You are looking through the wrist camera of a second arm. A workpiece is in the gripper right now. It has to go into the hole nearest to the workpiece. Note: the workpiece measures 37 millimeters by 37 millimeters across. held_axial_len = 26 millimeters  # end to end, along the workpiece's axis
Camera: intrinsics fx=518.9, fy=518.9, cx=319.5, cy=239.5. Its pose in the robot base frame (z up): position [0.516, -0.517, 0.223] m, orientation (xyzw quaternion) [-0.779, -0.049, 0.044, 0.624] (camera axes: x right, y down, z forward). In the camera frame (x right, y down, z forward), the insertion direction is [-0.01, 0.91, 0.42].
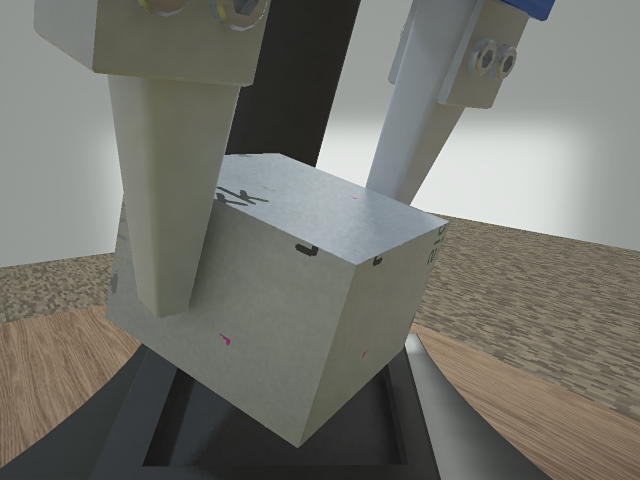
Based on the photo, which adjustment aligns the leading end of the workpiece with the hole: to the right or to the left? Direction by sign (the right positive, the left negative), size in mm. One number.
2.3
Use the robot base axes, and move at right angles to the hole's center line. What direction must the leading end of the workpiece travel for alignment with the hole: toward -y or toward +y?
+y
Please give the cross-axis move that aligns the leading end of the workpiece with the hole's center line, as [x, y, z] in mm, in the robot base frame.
[2.1, 1.2, 0.2]
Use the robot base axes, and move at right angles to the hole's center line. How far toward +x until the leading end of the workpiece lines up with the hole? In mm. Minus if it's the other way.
2.1
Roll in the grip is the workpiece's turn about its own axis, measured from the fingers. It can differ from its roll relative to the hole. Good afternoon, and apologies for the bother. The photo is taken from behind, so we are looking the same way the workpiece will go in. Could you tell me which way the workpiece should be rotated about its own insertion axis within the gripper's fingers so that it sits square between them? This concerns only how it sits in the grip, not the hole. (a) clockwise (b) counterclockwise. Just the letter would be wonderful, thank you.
a
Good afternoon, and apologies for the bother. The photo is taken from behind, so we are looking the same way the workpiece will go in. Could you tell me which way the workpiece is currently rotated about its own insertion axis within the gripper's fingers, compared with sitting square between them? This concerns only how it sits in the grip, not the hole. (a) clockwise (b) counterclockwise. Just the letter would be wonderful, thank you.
b
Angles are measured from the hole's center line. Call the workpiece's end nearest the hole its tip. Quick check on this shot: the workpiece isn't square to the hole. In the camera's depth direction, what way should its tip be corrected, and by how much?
Away from the camera, 4.0°
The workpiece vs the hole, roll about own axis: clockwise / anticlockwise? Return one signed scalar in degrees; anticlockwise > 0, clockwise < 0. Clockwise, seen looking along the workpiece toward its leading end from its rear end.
-32.5
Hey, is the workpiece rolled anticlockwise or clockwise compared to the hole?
Clockwise
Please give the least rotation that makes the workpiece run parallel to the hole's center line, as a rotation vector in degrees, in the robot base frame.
[7, -14, -3]
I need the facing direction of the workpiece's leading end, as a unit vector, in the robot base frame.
[-0.28, 0.08, -0.96]
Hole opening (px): [282, 377]
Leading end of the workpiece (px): [267, 335]
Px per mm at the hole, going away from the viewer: 3.7
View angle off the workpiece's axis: 59.7°
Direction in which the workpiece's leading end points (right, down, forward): [-0.26, 0.91, 0.32]
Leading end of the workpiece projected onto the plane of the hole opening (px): [269, 380]
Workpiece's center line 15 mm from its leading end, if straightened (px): [264, 257]
